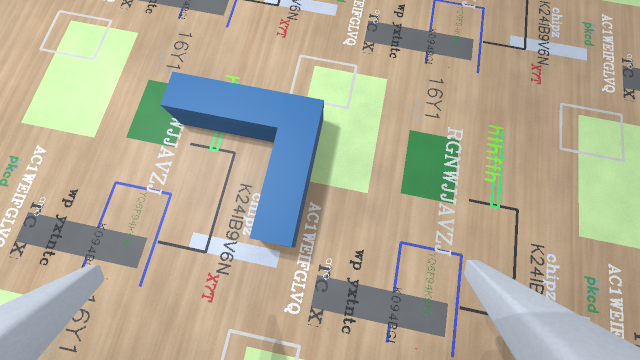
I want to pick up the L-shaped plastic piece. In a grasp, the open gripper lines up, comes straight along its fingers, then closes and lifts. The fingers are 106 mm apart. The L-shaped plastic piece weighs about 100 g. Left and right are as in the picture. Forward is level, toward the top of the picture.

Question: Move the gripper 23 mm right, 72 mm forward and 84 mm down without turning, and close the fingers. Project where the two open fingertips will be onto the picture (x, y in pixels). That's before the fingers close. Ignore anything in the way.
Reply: [255, 143] and [423, 141]

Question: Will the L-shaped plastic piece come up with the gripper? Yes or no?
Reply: Yes

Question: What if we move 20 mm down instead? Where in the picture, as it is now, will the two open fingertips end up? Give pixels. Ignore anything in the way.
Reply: [142, 268] and [438, 264]

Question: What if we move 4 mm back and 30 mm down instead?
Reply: [156, 277] and [429, 273]

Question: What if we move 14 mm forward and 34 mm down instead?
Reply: [167, 231] and [421, 228]

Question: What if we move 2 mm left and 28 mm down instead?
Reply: [150, 267] and [425, 263]

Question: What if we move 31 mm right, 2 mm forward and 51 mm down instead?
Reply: [248, 259] and [477, 256]

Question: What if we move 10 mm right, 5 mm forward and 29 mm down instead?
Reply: [182, 253] and [452, 249]
